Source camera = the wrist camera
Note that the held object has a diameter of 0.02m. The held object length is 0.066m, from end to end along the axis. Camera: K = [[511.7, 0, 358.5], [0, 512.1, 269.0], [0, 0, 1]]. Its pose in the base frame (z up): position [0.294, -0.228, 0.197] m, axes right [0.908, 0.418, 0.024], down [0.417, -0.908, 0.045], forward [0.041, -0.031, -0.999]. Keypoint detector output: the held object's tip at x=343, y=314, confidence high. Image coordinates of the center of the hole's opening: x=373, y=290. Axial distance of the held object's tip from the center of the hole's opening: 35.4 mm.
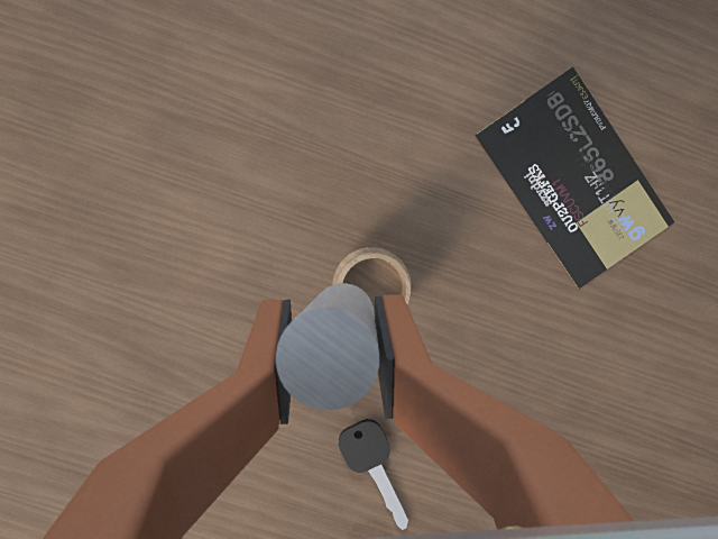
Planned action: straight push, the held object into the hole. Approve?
No. Tilt the held object's tail end 2° right, pivoting on its tip. Shift the held object 12 mm right and 5 mm up in the image. Then push it straight in.
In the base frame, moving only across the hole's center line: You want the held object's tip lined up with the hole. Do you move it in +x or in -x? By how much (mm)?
+x, 9 mm
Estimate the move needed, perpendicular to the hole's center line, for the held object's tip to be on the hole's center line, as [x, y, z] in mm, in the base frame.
[8.8, 9.1, 0.0]
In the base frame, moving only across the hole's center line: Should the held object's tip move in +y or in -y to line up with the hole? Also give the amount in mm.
+y, 9 mm
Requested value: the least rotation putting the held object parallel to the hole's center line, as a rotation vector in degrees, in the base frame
[-1, 2, 0]
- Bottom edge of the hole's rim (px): x=373, y=322
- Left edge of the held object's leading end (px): x=312, y=314
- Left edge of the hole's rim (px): x=341, y=290
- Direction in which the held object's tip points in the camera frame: [0.01, -0.04, 1.00]
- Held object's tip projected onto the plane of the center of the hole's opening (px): x=343, y=302
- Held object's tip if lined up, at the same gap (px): x=379, y=300
